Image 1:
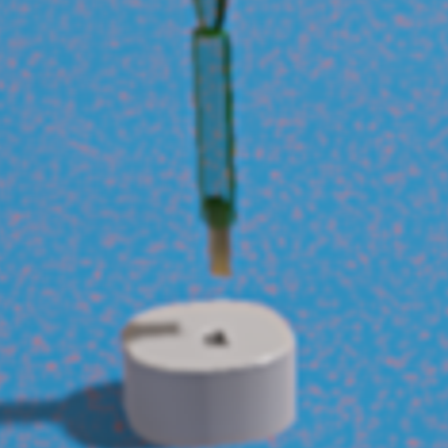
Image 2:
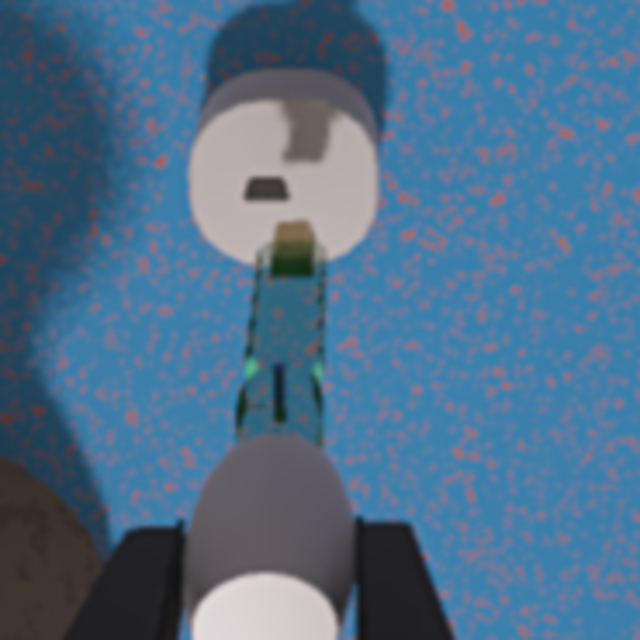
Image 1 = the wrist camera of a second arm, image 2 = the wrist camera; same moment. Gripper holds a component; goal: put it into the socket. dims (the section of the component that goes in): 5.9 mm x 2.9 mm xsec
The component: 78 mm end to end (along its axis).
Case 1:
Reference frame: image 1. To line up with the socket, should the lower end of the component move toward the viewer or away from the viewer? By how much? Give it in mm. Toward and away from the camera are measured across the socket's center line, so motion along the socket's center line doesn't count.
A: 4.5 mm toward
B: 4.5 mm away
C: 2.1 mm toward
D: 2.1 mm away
A
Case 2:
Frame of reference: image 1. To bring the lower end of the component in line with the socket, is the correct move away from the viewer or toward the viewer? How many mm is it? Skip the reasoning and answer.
4.5 mm toward
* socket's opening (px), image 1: (213, 338)
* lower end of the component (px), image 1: (219, 272)
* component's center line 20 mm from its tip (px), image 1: (214, 145)
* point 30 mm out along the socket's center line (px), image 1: (206, 146)
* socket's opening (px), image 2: (266, 189)
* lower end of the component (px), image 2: (294, 229)
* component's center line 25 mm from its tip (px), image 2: (287, 320)
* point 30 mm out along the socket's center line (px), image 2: (253, 289)
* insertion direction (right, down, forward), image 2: [-0.04, -0.29, 0.96]
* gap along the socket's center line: 8.9 mm
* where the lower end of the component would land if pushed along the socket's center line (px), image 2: (296, 202)
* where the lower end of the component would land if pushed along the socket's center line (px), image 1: (222, 326)
